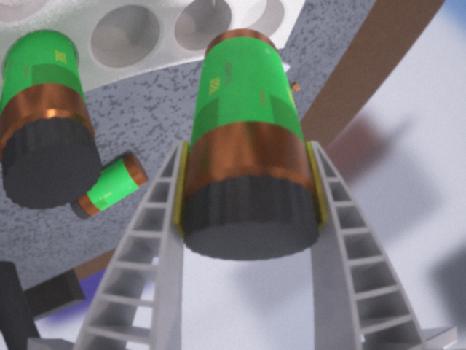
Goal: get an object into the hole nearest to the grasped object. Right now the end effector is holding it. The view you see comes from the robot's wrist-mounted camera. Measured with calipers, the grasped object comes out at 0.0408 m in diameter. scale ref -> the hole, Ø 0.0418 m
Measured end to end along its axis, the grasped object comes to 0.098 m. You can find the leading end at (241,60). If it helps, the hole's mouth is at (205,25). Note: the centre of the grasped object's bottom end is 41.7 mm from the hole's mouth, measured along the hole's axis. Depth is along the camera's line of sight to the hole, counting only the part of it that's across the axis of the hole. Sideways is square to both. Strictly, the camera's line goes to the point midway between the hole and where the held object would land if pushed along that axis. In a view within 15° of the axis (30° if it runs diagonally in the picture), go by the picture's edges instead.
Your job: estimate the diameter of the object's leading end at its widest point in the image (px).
67

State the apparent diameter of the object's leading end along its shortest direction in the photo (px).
56

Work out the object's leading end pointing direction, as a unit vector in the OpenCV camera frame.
[0.00, -0.84, 0.55]

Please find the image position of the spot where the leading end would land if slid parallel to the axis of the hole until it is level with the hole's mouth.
(205,25)

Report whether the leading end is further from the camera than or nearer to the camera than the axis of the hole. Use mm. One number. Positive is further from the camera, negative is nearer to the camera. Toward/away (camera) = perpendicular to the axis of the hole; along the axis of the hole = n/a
0

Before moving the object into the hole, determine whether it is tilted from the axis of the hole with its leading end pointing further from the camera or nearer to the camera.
further

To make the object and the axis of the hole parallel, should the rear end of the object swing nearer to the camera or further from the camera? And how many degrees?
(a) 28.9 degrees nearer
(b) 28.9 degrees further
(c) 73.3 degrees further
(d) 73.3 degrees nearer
b

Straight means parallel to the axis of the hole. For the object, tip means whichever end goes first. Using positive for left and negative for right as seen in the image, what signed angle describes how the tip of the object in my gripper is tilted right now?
-18.5°

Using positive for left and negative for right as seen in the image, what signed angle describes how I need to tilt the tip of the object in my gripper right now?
18.5°
